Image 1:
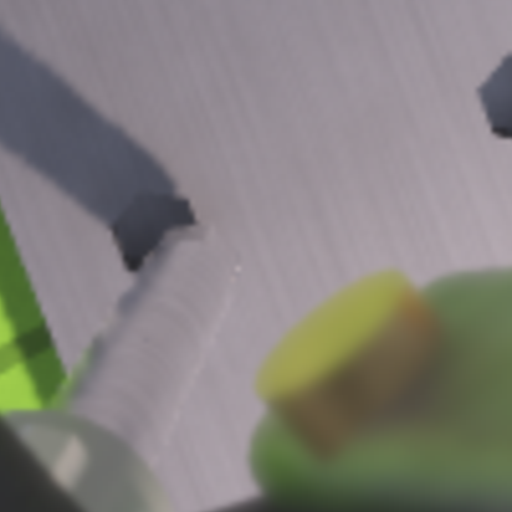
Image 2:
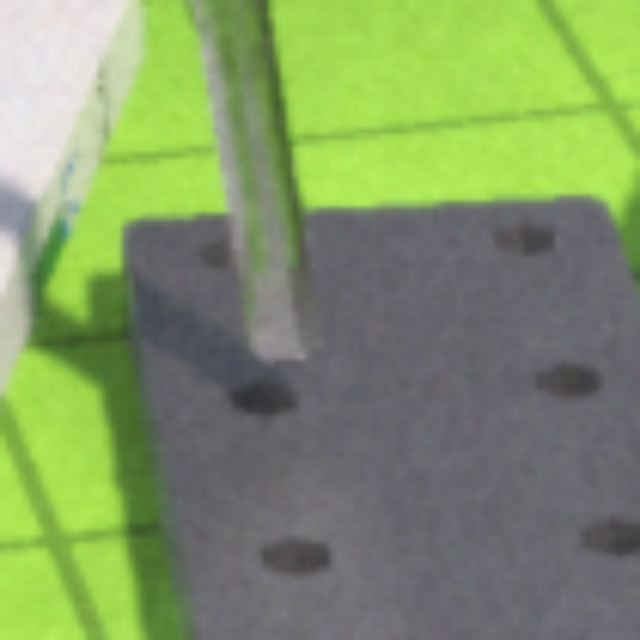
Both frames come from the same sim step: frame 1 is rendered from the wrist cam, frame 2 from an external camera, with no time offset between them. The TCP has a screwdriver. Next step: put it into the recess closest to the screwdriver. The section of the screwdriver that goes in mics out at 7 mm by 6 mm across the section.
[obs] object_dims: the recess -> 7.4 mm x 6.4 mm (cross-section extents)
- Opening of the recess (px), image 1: (157, 235)
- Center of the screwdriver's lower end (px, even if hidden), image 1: (197, 264)
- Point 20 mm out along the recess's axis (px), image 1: (163, 272)
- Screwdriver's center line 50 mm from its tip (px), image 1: (122, 397)
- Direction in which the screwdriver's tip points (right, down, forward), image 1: [0.24, -0.10, 0.97]
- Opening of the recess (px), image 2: (262, 399)
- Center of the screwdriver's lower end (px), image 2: (287, 349)
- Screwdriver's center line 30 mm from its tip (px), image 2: (241, 63)
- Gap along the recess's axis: 6.5 mm
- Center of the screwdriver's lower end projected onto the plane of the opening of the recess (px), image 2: (288, 409)
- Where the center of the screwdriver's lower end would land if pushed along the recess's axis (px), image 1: (194, 252)
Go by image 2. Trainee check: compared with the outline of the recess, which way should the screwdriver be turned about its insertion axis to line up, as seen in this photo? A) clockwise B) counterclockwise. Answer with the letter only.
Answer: A
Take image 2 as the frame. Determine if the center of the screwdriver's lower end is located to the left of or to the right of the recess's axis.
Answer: Right
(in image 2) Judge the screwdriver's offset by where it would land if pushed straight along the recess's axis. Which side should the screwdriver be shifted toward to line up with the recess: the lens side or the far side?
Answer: the far side
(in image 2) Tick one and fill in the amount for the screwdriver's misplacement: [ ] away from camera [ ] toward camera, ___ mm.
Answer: Toward camera, 2.0 mm
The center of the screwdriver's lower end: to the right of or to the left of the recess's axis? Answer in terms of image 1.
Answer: Right
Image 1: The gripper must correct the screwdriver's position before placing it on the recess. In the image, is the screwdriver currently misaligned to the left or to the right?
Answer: To the right
